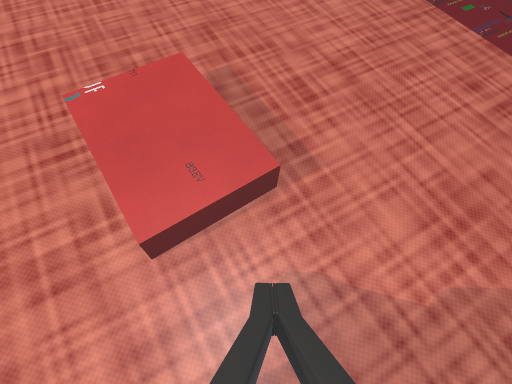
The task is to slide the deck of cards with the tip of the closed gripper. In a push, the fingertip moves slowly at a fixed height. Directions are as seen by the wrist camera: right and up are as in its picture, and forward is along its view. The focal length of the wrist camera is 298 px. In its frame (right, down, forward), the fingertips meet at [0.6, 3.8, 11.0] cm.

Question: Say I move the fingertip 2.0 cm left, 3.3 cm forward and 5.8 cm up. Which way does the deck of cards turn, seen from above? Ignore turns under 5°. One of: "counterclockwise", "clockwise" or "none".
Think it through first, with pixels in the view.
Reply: The push goes from [271, 293] to [227, 149].
In the view, it goes mostly up.
The center of mass is at [169, 141].
The push's line passes right of the center of mass.
Pushing up, right of the center of mass, turns it counterclockwise.
Answer: counterclockwise

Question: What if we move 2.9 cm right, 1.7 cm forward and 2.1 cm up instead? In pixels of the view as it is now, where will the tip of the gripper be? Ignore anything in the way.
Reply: [338, 230]

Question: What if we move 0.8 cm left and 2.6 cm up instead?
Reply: [249, 224]

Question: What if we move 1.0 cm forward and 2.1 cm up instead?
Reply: [270, 233]
